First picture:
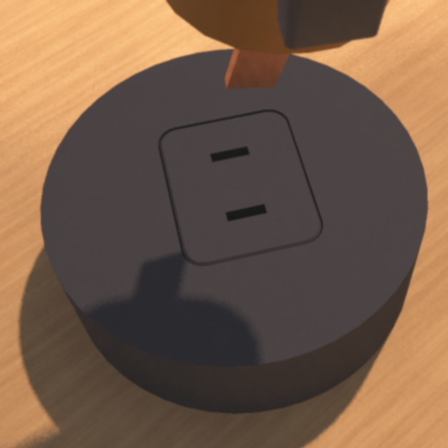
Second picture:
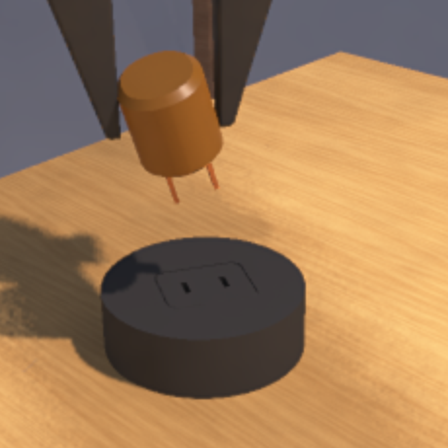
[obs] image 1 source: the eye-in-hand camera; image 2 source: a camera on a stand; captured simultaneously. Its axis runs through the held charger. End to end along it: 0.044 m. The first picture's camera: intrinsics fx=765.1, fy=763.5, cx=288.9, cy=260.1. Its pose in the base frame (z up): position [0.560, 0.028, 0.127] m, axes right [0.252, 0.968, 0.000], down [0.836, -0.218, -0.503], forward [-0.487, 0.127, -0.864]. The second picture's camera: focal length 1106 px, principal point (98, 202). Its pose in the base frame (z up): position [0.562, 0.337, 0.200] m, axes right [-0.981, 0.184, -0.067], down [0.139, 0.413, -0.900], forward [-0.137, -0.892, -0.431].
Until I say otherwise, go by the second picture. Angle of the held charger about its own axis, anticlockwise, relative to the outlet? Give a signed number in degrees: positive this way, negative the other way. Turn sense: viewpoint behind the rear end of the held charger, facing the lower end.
-3
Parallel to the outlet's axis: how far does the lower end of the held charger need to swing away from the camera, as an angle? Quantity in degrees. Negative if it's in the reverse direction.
-14
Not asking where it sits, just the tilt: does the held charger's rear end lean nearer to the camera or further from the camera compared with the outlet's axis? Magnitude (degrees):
14° nearer
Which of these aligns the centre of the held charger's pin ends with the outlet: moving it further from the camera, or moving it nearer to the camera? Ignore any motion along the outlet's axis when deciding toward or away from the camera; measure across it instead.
further
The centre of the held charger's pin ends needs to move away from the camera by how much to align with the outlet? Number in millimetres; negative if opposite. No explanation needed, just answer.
3
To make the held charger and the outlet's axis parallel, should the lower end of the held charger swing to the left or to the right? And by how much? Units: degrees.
13° left
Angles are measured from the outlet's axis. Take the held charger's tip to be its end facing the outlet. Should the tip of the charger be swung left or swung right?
It should be swung left.
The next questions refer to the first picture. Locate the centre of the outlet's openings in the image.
(237, 182)
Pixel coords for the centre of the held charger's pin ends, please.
(241, 40)
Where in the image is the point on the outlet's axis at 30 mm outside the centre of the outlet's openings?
(225, 53)
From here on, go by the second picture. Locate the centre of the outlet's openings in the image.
(205, 284)
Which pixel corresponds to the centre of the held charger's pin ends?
(195, 191)
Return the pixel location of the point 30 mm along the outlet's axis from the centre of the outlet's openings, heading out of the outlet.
(202, 200)
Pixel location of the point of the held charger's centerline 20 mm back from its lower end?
(178, 140)
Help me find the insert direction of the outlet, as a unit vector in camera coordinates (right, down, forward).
[0.07, 0.90, 0.43]
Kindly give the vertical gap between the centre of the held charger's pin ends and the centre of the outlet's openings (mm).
34
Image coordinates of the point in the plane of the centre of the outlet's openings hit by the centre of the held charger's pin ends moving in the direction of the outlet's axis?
(198, 288)
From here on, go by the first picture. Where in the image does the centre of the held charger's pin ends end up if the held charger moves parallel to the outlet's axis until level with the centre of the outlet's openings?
(252, 193)
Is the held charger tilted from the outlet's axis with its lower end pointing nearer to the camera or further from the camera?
further
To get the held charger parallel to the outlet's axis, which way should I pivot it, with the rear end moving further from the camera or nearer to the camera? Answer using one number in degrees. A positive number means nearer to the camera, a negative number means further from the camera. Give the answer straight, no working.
-15
